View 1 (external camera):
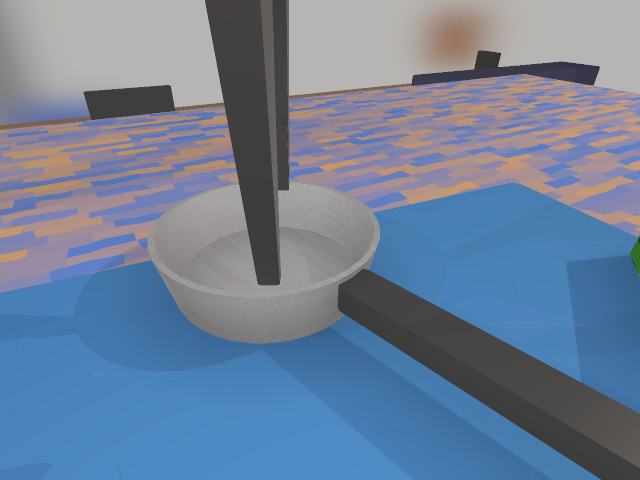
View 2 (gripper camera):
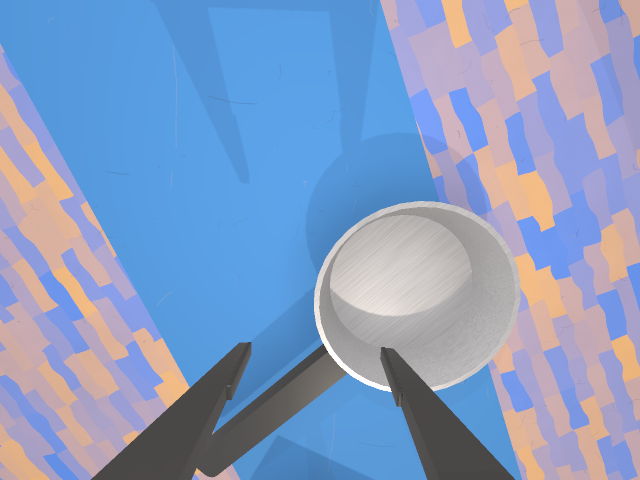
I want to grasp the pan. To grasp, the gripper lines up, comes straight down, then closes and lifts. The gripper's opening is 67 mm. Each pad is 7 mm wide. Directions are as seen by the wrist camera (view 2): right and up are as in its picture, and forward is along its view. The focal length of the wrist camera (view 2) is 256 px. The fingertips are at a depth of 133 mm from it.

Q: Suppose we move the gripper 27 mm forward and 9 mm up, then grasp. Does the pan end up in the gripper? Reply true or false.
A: false
